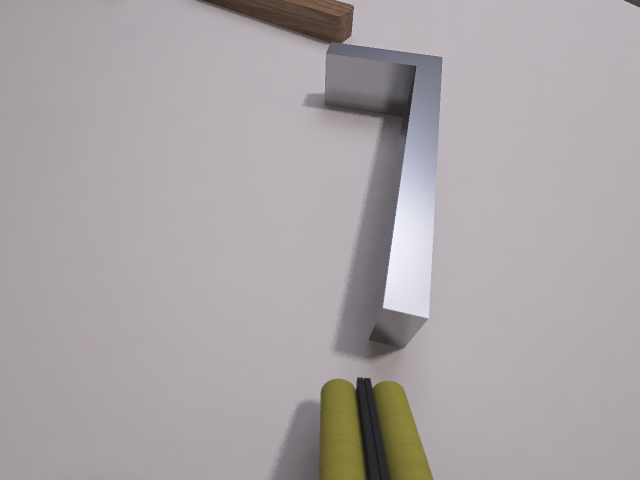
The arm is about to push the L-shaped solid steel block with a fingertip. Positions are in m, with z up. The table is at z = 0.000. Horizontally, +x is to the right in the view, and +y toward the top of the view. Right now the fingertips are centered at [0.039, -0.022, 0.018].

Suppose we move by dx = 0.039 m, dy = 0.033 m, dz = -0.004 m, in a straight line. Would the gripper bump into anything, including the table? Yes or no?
Yes

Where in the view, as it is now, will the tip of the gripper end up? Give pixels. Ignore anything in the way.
[451, 303]
